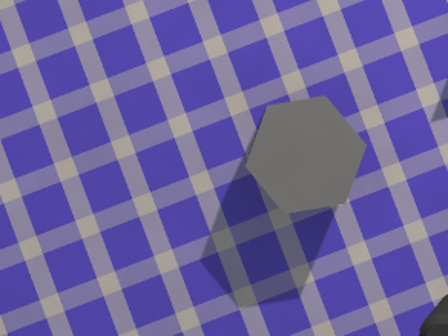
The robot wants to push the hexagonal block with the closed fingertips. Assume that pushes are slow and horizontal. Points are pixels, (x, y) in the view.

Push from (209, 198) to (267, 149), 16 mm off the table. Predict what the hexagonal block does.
It slides, and turns clockwise by about 25° (seen from above).
